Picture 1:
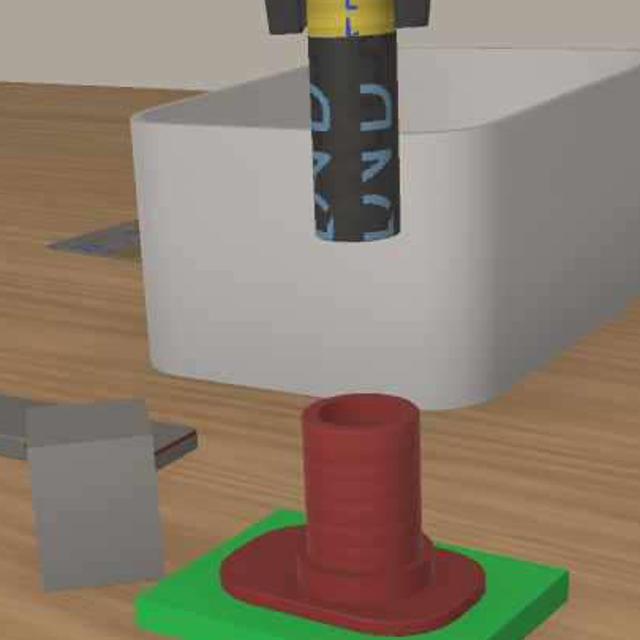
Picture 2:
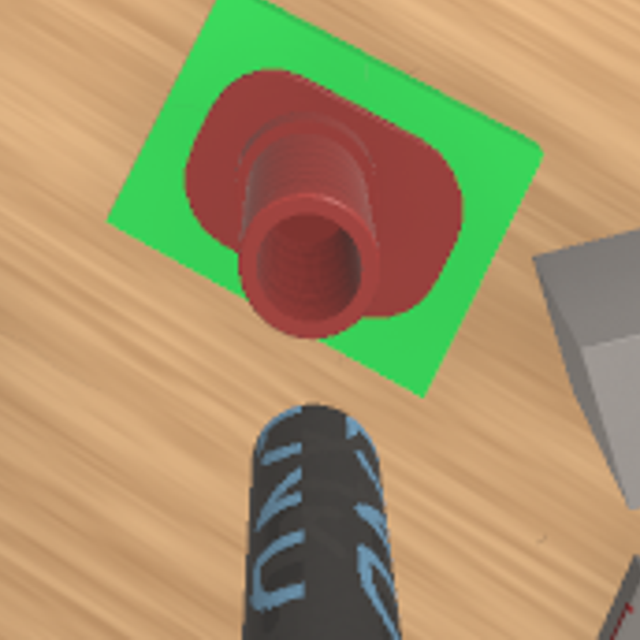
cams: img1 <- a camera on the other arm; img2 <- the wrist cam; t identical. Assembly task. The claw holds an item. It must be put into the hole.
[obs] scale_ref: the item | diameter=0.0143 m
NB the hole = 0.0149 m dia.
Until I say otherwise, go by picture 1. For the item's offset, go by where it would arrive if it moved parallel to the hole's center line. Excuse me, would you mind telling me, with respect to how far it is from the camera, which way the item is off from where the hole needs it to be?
Too far from the camera
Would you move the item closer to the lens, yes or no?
Yes
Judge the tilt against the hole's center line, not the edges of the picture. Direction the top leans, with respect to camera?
Away from the camera.
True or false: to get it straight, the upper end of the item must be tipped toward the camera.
True
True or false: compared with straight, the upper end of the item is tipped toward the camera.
False
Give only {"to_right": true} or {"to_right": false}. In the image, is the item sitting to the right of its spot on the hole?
{"to_right": true}
